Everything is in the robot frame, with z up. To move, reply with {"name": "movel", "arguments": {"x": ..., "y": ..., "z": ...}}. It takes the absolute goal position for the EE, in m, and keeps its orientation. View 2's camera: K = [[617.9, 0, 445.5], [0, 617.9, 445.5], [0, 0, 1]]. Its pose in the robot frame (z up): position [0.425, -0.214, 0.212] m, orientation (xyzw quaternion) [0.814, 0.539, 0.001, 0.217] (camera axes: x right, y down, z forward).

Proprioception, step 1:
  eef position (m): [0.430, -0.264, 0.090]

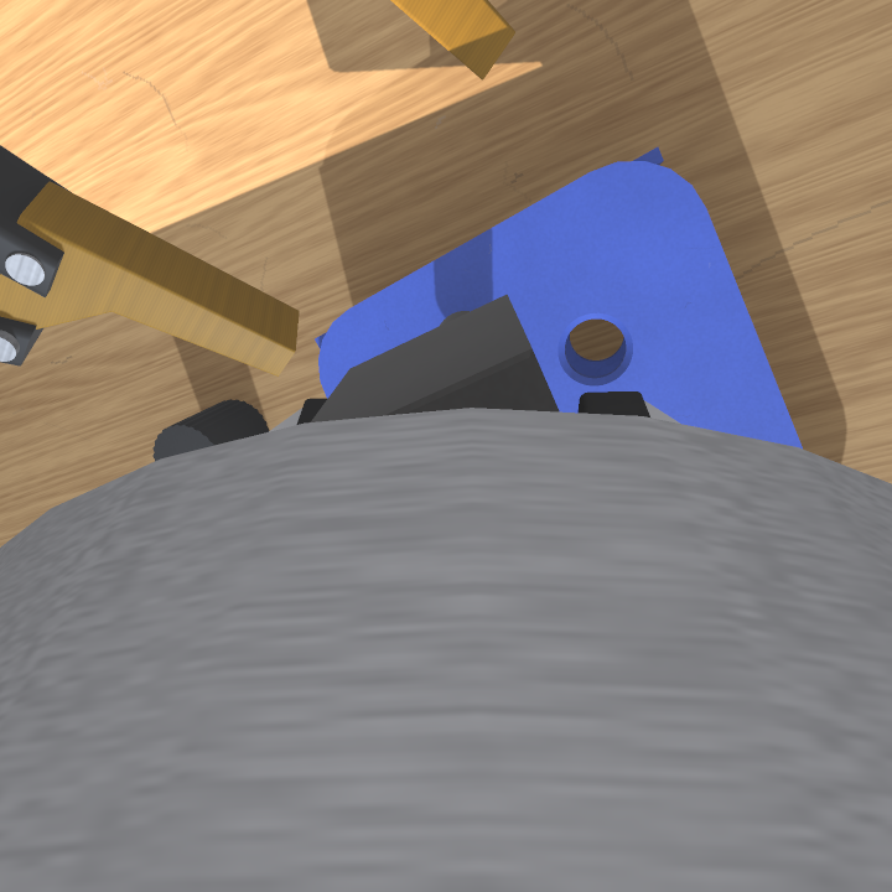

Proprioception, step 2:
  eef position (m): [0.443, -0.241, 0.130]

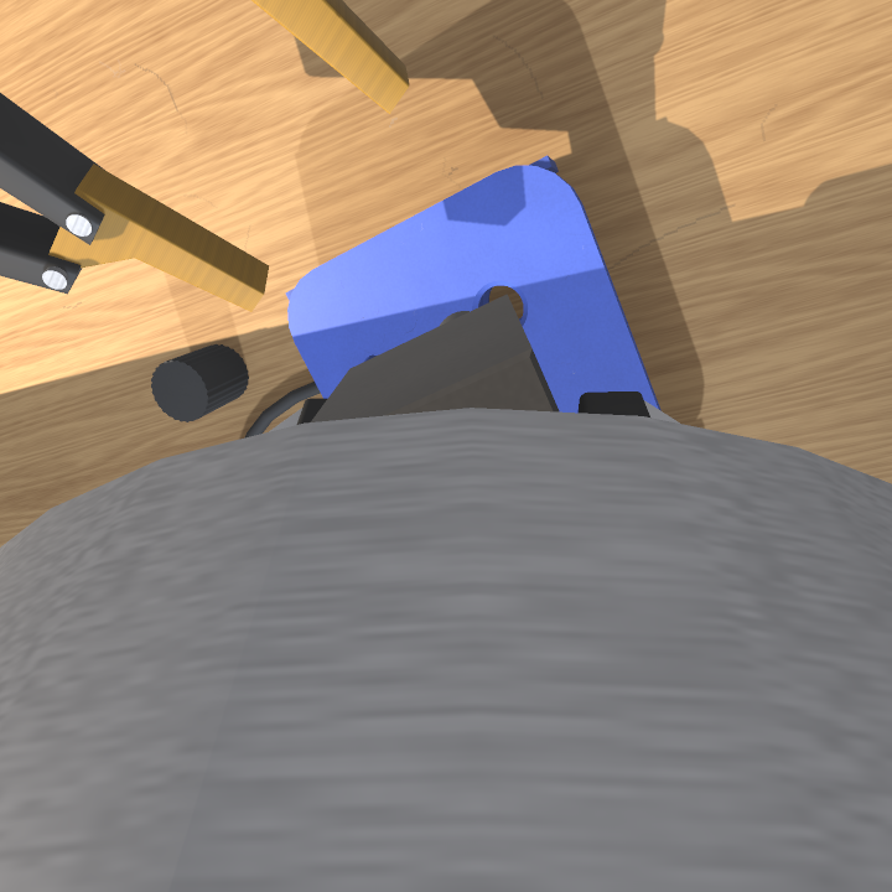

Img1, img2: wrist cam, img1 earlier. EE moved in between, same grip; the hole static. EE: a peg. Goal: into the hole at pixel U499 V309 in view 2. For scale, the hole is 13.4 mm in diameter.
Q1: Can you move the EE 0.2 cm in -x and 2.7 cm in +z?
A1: {"name": "movel", "arguments": {"x": 0.441, "y": -0.241, "z": 0.157}}
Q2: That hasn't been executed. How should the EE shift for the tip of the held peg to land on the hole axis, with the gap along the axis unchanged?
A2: {"name": "movel", "arguments": {"x": 0.444, "y": -0.240, "z": 0.130}}
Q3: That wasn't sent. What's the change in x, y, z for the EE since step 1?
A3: [0.013, 0.023, 0.040]
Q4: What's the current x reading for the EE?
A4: 0.443
